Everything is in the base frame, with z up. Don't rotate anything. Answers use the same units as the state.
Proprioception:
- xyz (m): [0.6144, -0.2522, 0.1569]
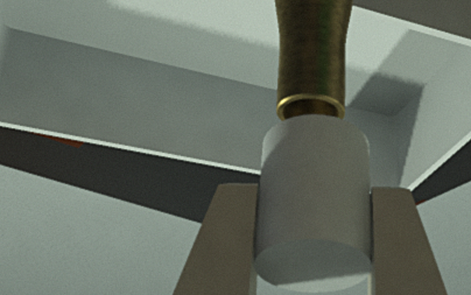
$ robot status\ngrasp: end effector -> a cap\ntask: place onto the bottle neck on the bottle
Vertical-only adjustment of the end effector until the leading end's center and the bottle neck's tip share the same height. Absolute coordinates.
[0.6144, -0.2522, 0.1484]
